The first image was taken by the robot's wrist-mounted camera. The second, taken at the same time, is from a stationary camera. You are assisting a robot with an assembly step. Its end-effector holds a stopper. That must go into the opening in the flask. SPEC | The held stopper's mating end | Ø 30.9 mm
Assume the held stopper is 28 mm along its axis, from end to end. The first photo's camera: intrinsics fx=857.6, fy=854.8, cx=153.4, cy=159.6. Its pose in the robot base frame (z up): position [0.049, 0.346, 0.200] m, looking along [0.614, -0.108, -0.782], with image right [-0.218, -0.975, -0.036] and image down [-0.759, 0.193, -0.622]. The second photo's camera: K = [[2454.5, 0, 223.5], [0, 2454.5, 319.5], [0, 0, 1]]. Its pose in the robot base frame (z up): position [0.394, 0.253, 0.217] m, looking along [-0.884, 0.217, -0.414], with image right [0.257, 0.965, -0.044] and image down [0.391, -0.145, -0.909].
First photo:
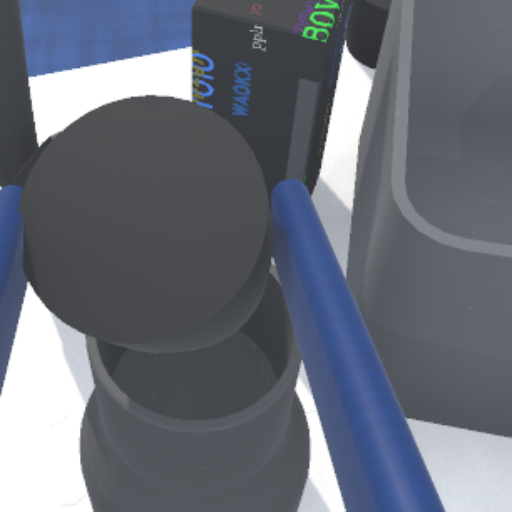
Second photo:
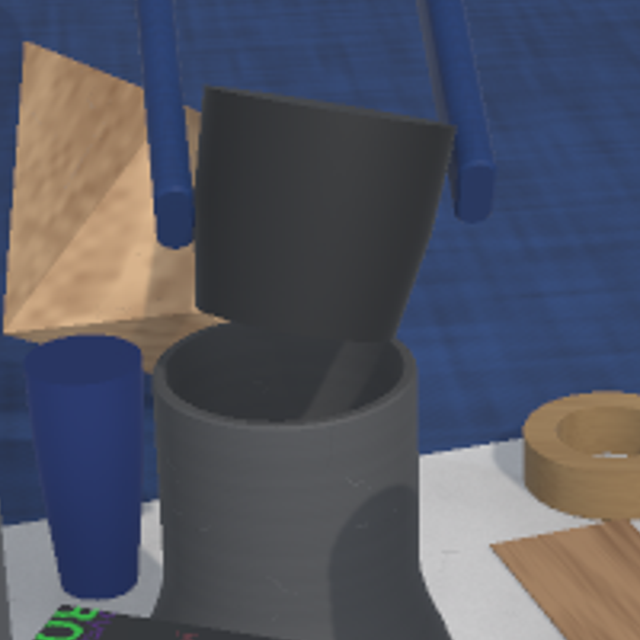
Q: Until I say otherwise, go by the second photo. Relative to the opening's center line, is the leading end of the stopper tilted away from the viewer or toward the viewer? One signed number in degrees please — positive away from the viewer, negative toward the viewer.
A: -18

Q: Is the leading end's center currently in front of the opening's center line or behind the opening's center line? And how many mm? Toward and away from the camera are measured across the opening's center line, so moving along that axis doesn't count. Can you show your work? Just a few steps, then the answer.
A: The second photo: leading end at [294, 322], opening at [284, 367]
The first photo: leading end at [184, 266], opening at [194, 324]
Let g be the gap along the axis, d the offset away from the second photo's camera, and s the offset to the right in the second photo
s ≈ 1.6 mm
In the second photo it looks 5.8 mm out along the axis: 0.9 g + 0.43 d = 5.8
In the first photo it looks 8.9 mm out along the axis: 0.46 g - 0.89 d + 0.02 s = 8.9
Solving: g = 9.0 mm, d = -5.3 mm
=> 5.3 mm in front

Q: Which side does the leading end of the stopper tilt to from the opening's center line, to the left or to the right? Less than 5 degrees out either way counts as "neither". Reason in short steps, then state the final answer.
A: Leading end at [294, 322]
20 mm back along its center line: [319, 168]
If it were straight, that would be at [289, 177]
The difference has a component of 30.8 px to the right
At about 7.9 px/mm, that's 30.8 / 7.9 = 3.9 mm
Its top leans asin(3.9 / 20) = 11° that way, so its leading end points to the left
=> Left

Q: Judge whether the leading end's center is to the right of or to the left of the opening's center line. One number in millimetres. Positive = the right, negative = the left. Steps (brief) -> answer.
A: Leading end at [294, 322], opening at [284, 367]
Gap along the axis ≈ 9.0 mm
Pushed straight in, it lands at [297, 384]
Its miss has a component of 12.3 px to the right
Scale that way ≈ 7.62 px/mm
Offset = 12.3 / 7.62 = 1.6 mm
=> +1.6

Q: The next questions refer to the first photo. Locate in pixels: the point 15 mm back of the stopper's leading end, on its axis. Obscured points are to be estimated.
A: [162, 240]

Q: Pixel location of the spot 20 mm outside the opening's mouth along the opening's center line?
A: [194, 257]

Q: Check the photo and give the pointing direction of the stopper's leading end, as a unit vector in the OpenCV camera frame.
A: [0.24, 0.35, 0.90]

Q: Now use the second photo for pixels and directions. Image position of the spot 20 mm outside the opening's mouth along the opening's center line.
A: [278, 227]

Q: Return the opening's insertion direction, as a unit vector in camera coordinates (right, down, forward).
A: [0.04, 0.91, 0.41]

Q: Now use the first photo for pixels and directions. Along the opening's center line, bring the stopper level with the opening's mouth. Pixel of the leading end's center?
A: [185, 294]
